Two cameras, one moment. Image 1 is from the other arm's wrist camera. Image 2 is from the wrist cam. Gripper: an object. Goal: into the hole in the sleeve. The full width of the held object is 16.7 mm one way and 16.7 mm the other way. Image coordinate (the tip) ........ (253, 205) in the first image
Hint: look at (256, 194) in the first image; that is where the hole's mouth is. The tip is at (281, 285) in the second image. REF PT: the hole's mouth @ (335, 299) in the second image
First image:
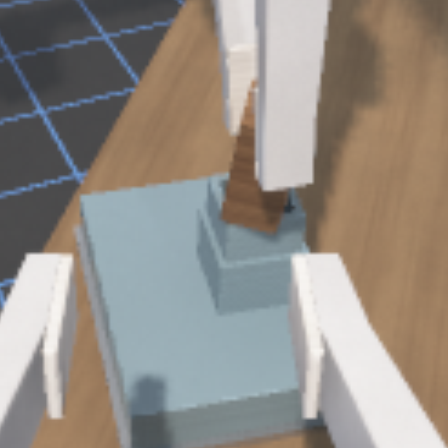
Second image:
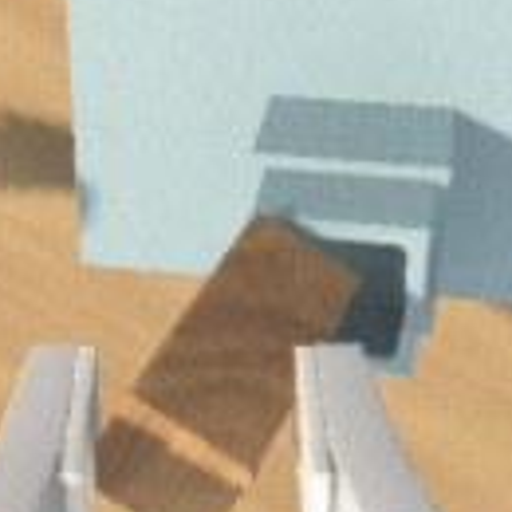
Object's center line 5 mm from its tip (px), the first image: (256, 194)
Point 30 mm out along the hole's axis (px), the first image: (262, 110)
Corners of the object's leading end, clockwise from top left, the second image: (255, 209), (363, 278), (307, 357), (205, 292)
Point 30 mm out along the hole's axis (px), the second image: (312, 435)
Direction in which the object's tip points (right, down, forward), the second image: [0.38, -0.55, 0.74]
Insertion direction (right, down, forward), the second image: [0.18, -0.55, 0.82]
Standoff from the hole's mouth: 2.6 mm
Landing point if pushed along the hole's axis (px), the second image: (284, 275)
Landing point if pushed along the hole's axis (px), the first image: (252, 211)
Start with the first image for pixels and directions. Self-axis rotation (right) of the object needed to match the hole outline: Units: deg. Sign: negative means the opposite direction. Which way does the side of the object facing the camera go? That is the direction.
26
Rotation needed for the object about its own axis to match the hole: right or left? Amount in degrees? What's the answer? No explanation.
Right, 26°
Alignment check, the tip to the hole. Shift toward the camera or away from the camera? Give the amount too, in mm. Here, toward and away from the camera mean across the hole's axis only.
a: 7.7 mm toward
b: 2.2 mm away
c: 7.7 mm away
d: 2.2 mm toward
c
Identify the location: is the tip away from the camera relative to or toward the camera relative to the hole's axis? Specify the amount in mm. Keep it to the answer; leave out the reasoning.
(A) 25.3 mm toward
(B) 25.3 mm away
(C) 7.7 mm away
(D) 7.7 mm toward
D
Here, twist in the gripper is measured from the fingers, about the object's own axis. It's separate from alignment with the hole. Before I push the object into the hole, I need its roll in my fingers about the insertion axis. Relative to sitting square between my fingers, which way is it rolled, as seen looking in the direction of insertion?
Clockwise
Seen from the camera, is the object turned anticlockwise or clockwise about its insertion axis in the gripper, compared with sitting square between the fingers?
Clockwise
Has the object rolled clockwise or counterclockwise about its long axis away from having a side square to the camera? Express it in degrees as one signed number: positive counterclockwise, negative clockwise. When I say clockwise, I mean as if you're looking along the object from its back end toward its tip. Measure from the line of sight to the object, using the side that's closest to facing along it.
0
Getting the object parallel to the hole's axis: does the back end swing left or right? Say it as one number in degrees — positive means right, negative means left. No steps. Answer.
-6
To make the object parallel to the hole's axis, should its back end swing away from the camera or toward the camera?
Away
